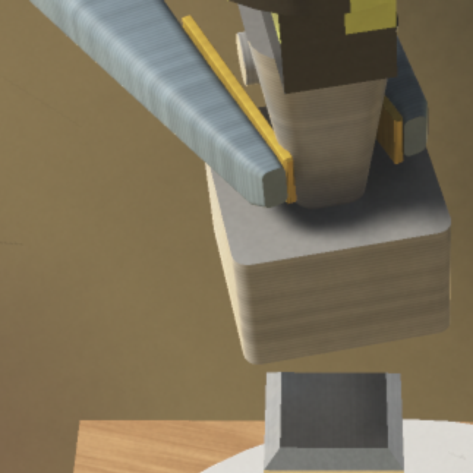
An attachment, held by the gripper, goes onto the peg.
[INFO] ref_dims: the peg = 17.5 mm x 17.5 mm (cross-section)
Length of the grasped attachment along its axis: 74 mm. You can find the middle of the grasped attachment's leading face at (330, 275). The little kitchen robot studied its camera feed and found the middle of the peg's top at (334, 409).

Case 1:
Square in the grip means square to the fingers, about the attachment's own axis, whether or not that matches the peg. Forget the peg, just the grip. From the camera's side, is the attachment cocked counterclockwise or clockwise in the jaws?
clockwise
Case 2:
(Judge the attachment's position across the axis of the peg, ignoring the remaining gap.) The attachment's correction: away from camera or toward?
Toward the camera.
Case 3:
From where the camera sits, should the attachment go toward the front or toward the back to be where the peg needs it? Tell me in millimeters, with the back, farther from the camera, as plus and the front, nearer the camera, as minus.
-7.8 mm
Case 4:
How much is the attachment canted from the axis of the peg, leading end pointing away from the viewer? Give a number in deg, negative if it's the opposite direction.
5
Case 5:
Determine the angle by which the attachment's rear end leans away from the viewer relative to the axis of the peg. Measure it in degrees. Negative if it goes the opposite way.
-5
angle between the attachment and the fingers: 90°
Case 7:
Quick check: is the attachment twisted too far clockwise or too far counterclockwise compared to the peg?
counterclockwise
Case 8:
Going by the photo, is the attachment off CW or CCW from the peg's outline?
It's off 11° CCW.
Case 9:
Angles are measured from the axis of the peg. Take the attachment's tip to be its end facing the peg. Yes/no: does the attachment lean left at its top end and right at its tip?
yes
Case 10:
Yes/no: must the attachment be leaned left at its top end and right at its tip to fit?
no
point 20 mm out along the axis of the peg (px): (334, 290)
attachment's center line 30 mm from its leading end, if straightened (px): (331, 69)
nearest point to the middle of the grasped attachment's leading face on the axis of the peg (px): (334, 317)
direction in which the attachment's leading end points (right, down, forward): [-0.01, 0.59, 0.81]
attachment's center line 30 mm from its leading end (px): (317, 85)
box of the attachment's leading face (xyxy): [211, 188, 453, 368]
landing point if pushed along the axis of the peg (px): (329, 367)
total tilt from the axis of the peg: 6°
